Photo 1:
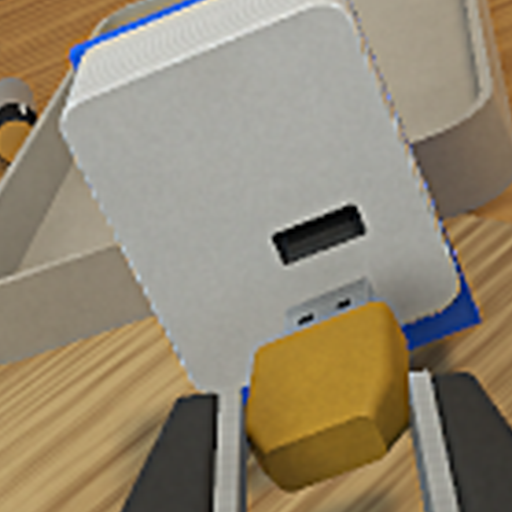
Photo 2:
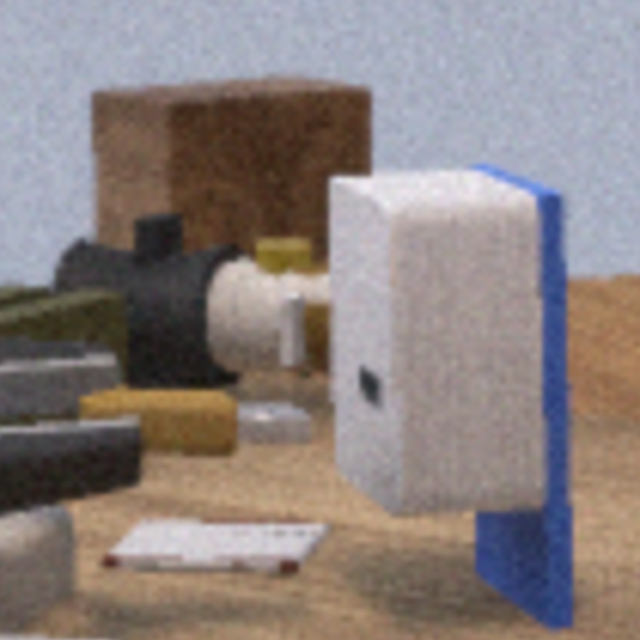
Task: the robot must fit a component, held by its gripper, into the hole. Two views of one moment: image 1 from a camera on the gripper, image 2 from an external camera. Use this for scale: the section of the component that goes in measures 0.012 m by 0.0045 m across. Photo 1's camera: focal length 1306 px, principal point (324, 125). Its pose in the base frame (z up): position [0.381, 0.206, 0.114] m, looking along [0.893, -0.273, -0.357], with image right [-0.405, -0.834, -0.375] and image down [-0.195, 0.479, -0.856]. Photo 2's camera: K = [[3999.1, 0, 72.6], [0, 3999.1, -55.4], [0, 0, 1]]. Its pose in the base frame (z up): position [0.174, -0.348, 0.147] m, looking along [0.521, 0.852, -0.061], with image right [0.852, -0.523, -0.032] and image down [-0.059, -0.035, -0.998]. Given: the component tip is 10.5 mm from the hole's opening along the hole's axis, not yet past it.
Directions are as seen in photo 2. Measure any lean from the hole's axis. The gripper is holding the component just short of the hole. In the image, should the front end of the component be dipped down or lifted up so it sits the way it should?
up

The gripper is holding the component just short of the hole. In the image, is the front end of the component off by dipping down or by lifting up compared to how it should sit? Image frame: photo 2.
down

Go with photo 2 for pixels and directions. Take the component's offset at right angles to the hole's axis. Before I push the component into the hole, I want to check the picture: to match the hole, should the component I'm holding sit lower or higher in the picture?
higher

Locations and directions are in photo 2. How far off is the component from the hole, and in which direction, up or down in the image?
5.3 mm down

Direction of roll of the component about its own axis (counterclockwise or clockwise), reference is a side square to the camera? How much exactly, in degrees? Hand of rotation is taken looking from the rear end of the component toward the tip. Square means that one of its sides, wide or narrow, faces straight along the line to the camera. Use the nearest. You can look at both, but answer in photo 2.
Hard to tell from this view: probably between 20° clockwise and 17° counterclockwise. A closer look or another angle would help.

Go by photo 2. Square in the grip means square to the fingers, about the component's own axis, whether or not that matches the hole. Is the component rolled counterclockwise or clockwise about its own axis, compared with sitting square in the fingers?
counterclockwise

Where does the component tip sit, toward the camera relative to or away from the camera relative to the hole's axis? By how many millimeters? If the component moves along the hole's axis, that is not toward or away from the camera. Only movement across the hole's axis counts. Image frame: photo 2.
away, 2.1 mm

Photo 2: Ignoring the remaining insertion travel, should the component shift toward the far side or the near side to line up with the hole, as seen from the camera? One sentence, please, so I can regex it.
It should shift toward the near side.

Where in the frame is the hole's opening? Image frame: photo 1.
(319, 234)

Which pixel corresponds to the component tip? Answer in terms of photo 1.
(332, 306)

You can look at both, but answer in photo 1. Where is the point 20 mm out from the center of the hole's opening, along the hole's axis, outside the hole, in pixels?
(329, 304)

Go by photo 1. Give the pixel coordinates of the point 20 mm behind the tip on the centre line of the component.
(329, 382)

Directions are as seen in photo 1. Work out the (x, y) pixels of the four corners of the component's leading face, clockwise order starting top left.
(284, 309), (367, 275), (380, 304), (298, 336)

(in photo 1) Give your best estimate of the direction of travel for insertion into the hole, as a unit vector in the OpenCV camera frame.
[-0.07, -0.36, 0.93]

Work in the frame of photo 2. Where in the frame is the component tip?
(305, 425)

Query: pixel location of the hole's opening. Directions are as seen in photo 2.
(370, 387)

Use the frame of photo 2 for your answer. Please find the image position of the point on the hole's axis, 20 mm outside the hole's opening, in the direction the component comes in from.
(247, 395)

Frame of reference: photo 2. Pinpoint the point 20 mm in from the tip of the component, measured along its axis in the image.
(180, 422)

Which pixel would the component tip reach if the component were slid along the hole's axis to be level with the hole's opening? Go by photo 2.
(369, 421)

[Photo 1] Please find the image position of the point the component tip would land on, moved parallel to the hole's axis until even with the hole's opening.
(327, 270)
